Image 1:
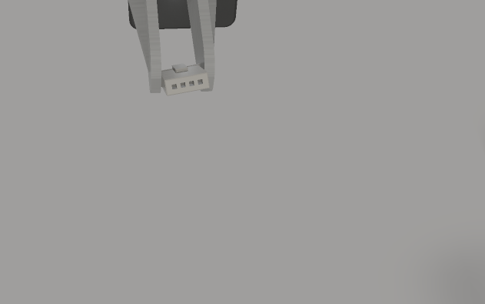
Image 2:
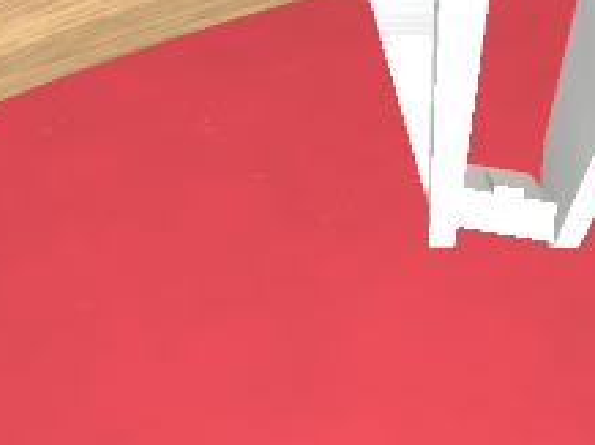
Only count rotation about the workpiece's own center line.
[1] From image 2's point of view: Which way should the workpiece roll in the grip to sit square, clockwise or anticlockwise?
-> Anticlockwise
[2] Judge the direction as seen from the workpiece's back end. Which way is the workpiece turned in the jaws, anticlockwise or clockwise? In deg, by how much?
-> 9° clockwise
